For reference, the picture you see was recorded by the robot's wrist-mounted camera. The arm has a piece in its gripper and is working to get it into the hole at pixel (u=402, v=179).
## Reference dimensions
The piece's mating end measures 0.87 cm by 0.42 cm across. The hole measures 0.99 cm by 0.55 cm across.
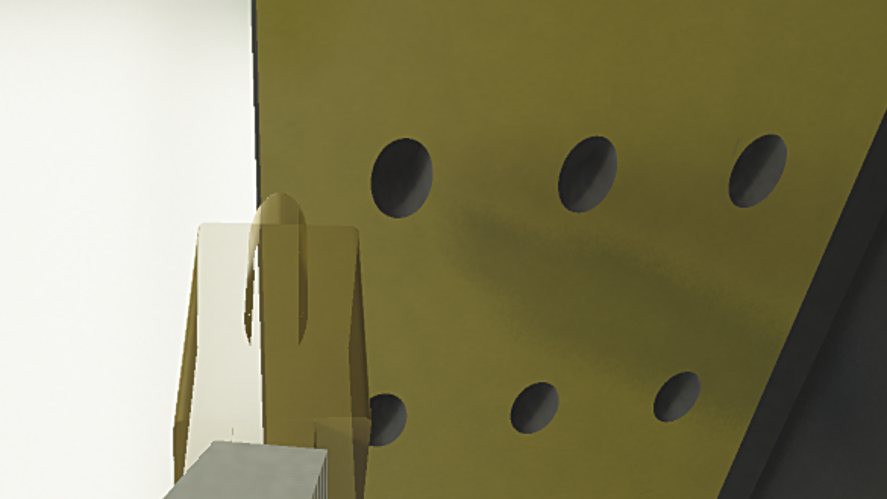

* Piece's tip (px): x=278, y=238
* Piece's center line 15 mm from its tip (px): x=274, y=370
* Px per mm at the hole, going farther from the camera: 8.1
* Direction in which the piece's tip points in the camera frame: [-0.22, -0.53, 0.82]
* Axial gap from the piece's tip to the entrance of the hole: 12.0 mm
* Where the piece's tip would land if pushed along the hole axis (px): x=275, y=133
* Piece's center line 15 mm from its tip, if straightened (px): x=283, y=399
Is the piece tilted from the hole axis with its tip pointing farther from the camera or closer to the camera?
Farther
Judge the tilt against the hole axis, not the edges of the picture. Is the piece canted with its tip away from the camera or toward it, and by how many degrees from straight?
Tip away from the camera, 11°
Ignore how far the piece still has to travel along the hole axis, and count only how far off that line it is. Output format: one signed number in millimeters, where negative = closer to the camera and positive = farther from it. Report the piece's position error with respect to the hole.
-6.5
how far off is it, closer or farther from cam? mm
closer, 6.5 mm
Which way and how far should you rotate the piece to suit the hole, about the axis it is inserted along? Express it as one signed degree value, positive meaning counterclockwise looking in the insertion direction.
+3°
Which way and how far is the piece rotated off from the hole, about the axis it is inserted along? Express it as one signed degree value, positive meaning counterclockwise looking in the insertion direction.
-3°
